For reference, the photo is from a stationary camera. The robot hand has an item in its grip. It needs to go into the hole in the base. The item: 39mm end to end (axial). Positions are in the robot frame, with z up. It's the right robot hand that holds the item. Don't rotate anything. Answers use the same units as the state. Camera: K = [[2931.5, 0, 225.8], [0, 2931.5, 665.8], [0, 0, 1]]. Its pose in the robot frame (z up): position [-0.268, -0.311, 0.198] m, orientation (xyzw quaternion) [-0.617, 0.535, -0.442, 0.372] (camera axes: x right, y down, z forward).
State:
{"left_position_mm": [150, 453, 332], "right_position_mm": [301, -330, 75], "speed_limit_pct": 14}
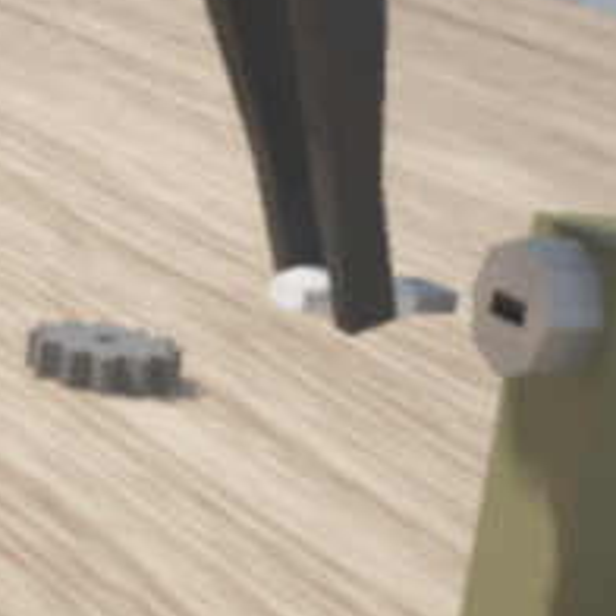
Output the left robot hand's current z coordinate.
332 mm
